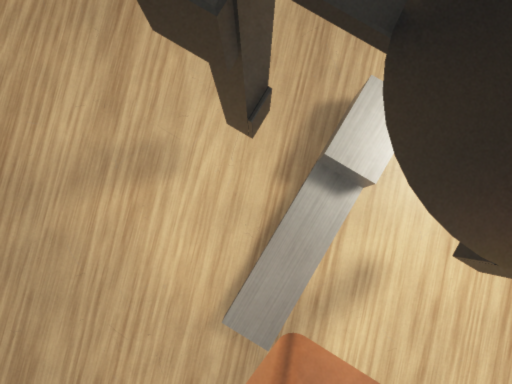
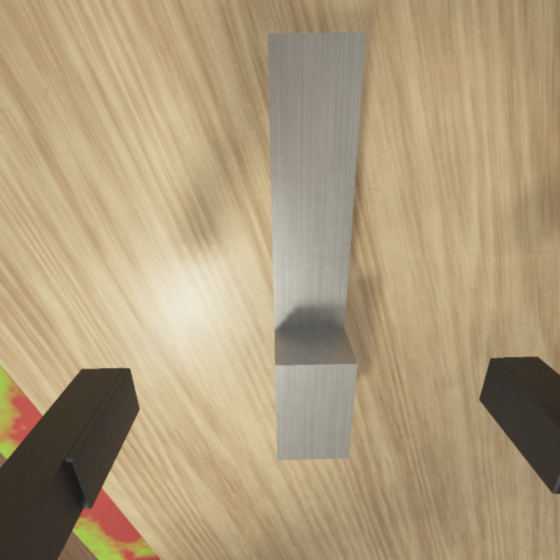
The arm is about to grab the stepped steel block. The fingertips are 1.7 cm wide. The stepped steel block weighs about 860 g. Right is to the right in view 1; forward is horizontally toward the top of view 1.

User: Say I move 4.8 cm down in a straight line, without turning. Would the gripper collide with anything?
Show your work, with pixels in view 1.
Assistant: Path of the gripper's tip: (359, 182) to (338, 190)
Height above the table: 5.9 cm to 1.1 cm
Nothing is in the way.
Answer: No
